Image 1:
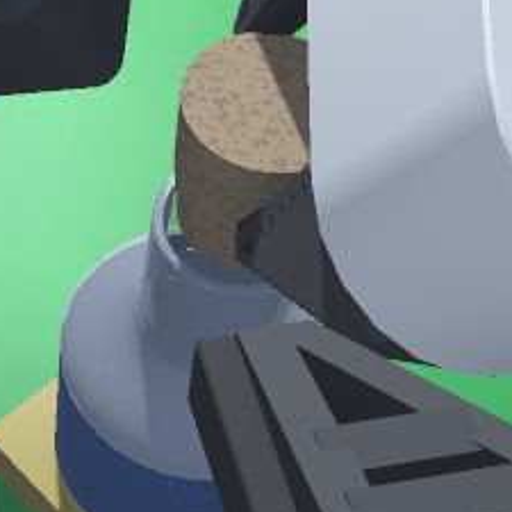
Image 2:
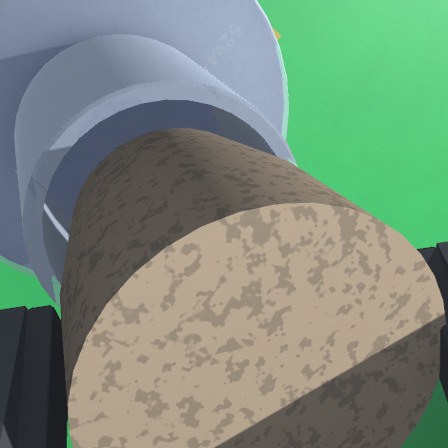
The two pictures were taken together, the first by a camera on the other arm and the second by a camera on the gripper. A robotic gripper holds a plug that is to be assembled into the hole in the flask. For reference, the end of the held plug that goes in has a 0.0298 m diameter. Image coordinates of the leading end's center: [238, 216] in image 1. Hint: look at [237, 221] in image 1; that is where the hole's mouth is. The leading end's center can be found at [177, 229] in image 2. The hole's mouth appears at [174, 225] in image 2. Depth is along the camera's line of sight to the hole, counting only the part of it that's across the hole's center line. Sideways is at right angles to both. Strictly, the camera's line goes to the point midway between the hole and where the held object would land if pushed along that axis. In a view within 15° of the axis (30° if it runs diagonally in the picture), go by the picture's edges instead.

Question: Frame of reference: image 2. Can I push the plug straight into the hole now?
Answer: Yes. It's lined up and straight, so guide it straight in.
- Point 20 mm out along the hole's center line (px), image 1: [255, 158]
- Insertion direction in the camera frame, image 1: [-0.01, 0.45, 0.89]
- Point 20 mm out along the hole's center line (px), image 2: [218, 301]
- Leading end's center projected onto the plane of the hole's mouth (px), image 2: [175, 224]
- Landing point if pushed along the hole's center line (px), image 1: [237, 220]
